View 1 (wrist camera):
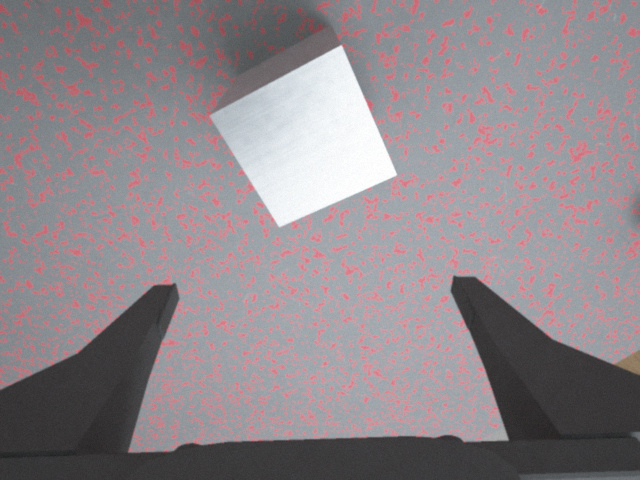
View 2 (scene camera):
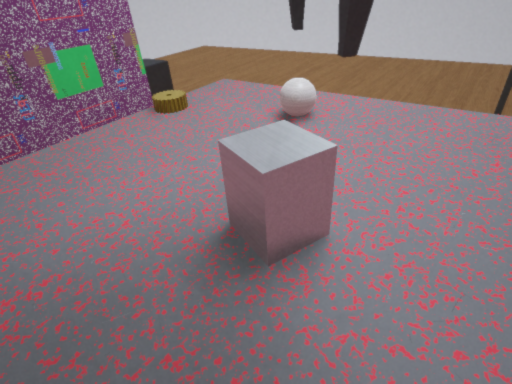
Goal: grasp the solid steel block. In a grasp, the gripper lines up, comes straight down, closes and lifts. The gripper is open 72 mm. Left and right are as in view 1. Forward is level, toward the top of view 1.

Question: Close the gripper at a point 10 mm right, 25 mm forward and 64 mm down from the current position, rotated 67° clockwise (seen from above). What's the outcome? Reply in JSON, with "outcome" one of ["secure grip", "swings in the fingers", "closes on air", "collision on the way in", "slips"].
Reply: {"outcome": "secure grip"}
